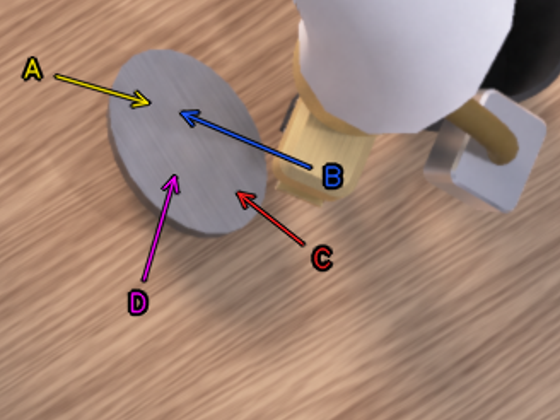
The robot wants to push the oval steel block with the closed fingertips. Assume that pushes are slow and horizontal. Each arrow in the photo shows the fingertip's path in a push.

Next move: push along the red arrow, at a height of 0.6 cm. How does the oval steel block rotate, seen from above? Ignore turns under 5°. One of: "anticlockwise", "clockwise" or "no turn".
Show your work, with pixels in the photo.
The push goes from (302, 243) to (238, 193).
In the photo, it goes mostly left.
The center of mass is at (184, 145).
The push's line passes through the center of mass.
Pushing left, through the center of mass, slides it with almost no turn.
Answer: no turn
